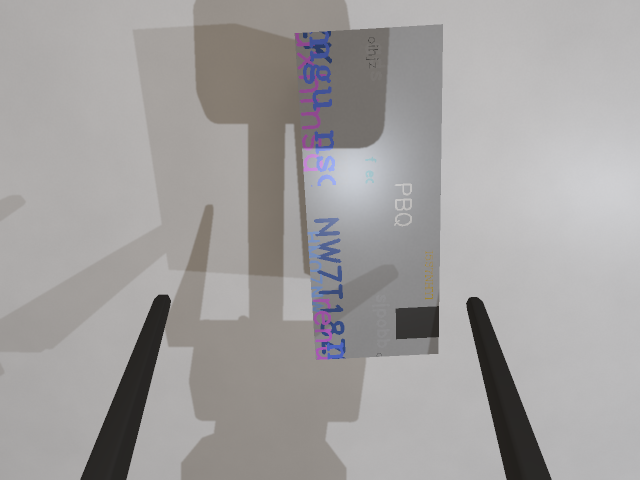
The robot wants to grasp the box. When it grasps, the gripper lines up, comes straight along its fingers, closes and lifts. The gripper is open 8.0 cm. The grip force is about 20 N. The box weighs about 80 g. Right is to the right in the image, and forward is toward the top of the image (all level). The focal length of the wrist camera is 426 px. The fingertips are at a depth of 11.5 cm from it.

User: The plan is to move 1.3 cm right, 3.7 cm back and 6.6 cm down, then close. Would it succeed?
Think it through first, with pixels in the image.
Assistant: Open fingertips: (258, 319) and (440, 321)
Their height above the table: 3.4 cm
Way in: clear.
Between the pads: nothing. They close 0.7 cm to the side of it.
Answer: No.

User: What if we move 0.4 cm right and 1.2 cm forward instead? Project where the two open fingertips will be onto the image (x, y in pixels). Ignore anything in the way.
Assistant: (182, 256) and (488, 259)

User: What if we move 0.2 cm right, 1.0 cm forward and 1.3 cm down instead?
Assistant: (190, 250) and (463, 253)
